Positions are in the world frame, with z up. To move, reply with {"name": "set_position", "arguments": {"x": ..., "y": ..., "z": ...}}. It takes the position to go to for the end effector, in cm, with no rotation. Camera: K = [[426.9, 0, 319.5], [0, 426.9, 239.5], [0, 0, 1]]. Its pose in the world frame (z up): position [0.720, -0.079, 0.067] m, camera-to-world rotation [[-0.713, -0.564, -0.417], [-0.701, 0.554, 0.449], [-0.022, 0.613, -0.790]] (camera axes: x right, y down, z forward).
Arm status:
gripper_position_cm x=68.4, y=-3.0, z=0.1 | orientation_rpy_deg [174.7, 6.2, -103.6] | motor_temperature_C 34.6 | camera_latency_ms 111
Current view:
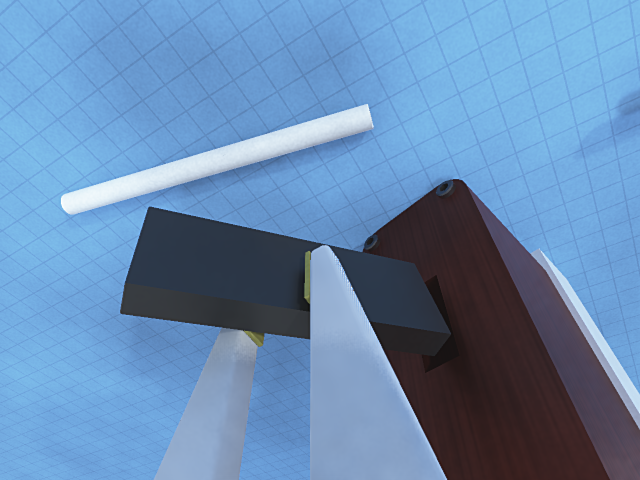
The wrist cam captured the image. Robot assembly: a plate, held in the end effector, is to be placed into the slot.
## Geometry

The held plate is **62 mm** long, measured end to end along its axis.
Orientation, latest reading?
[174.7, 6.2, -103.6]
